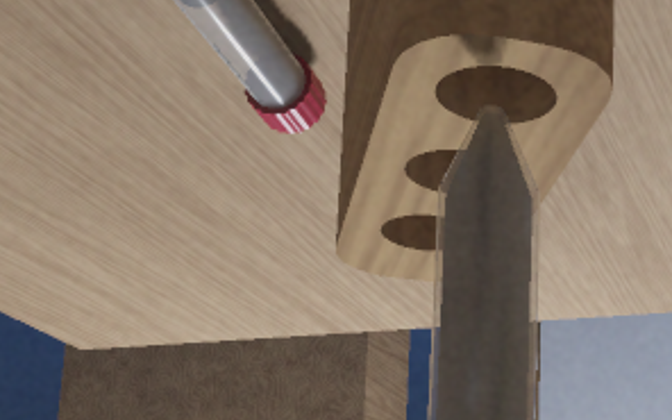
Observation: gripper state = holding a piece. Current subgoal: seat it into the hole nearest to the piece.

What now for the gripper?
Tilt the piece's rear end 2.0° to the far side, pivoting on its tip. Shift the piece 3 mm to the far side. Then push it straight in.
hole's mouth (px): (496, 96)
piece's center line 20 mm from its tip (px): (487, 264)
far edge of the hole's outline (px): (495, 123)
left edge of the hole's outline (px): (435, 92)
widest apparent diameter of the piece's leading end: 25 px
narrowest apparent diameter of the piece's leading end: 12 px
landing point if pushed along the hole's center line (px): (493, 83)
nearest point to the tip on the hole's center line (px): (495, 124)
